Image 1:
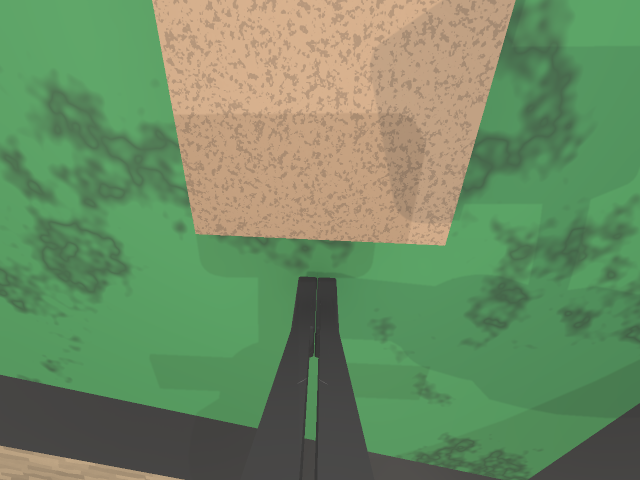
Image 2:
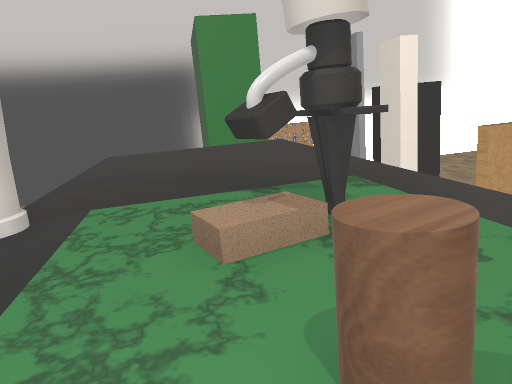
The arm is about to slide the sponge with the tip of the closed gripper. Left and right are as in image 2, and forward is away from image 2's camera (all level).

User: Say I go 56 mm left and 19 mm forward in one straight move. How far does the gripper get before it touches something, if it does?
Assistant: About 43 mm
